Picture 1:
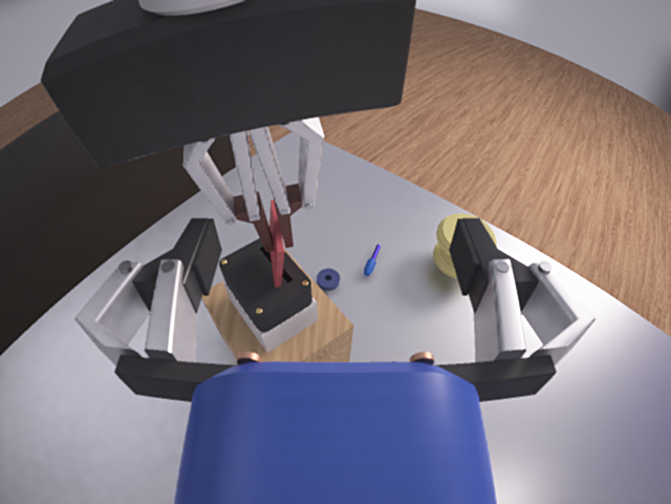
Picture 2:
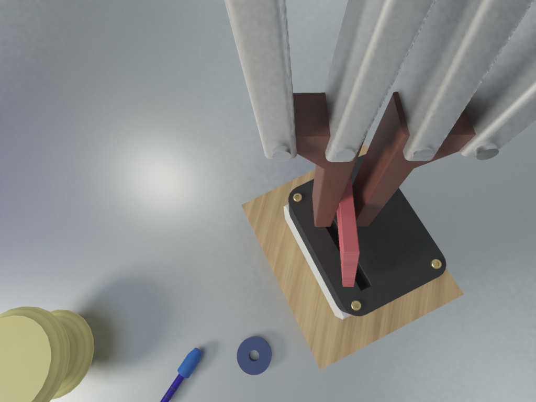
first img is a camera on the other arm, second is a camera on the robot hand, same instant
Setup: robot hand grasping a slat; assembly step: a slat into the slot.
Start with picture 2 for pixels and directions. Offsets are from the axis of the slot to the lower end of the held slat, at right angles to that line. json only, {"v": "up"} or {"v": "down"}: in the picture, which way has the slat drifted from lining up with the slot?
{"v": "up"}
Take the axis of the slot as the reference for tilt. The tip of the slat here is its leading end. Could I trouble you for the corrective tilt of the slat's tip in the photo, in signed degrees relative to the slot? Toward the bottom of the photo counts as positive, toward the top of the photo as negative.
-9.7°
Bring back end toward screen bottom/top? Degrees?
Toward screen bottom, 9.7°
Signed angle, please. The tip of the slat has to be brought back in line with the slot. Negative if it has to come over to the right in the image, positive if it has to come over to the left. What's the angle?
7.4°
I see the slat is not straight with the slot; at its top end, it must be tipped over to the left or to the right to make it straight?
It must be tipped to the right.
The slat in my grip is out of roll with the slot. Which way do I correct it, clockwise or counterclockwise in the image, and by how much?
Counterclockwise, by 25.6°.
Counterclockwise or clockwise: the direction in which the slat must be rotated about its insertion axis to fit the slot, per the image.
counterclockwise
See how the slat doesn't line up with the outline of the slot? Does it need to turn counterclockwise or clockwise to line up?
counterclockwise
